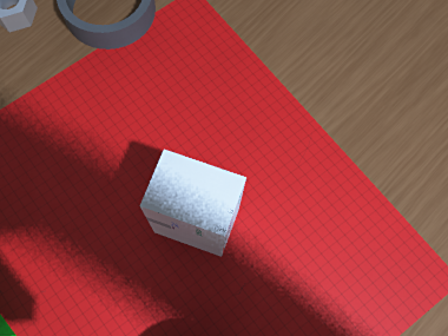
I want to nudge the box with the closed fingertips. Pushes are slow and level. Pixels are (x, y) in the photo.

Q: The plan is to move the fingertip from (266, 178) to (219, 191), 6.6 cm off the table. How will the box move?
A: It slides along with almost no turn.
